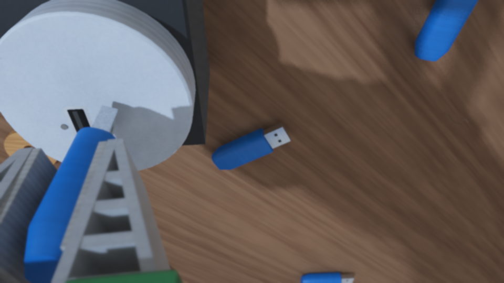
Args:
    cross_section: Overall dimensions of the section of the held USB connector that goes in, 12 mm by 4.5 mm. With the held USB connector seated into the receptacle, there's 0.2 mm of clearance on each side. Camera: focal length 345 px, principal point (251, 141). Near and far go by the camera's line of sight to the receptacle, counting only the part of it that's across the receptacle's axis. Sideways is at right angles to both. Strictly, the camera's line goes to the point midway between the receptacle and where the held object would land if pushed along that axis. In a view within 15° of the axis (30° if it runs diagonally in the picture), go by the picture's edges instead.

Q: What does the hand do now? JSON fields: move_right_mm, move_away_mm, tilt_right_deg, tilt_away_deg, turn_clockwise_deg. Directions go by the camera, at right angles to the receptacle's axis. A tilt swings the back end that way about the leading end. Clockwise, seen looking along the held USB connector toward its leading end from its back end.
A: {"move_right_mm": -6.0, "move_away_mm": 8.1, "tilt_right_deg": 0, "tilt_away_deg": 0, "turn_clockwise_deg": -23}
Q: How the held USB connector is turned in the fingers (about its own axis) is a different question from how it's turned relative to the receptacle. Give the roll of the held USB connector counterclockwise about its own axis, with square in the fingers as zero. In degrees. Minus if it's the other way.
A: -27
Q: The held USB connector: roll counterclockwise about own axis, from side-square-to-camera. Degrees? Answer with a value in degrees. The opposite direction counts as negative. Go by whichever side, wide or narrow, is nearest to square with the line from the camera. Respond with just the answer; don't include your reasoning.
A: 9
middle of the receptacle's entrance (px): (81, 125)
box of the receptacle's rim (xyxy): [66, 108, 96, 141]
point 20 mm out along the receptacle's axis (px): (58, 172)
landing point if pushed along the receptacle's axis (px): (110, 115)
